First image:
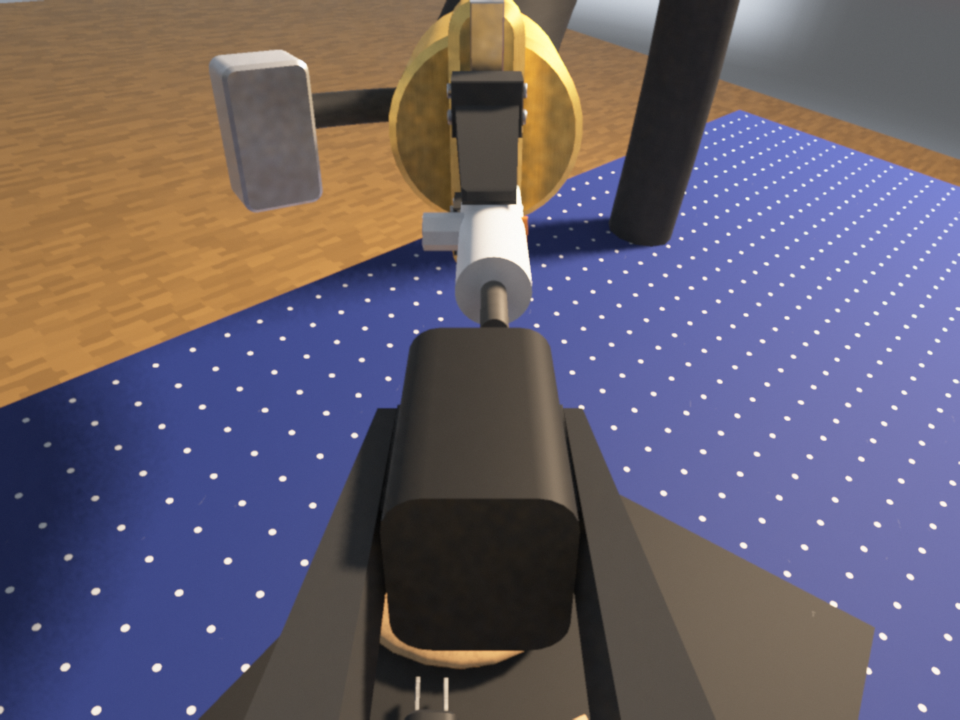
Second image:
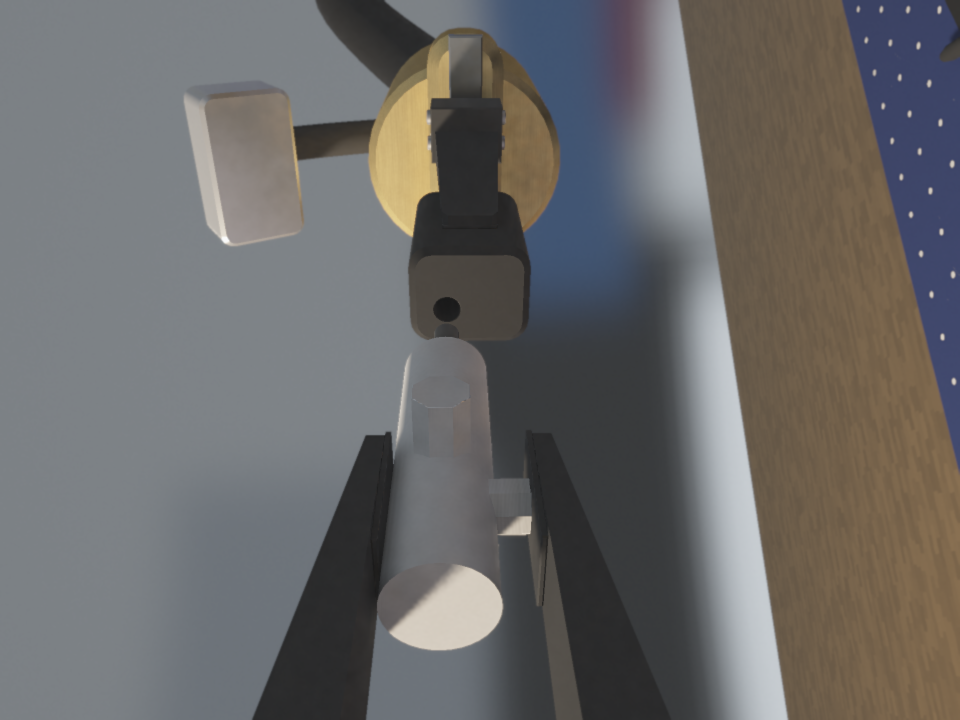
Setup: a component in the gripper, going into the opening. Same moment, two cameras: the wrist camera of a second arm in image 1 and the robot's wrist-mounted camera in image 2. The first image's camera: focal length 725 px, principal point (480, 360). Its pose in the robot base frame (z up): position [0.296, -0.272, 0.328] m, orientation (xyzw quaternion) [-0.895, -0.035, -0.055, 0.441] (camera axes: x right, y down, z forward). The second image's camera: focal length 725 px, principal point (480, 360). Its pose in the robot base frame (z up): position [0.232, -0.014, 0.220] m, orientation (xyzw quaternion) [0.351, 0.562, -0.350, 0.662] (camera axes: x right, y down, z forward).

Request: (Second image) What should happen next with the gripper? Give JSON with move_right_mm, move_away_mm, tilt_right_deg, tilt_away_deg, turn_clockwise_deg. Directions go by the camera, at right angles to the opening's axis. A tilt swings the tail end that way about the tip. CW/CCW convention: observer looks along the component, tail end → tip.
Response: {"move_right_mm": 0.0, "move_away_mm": 0.2, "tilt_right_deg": 0, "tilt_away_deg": 0, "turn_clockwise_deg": 0}
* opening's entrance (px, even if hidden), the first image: (496, 367)
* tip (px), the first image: (494, 331)
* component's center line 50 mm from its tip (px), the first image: (491, 233)
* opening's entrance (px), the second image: (447, 309)
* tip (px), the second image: (446, 334)
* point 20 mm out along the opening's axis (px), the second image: (446, 349)
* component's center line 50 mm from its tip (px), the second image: (443, 476)
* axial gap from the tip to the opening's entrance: 13.1 mm
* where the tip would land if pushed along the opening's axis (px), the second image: (447, 308)
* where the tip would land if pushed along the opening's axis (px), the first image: (495, 367)
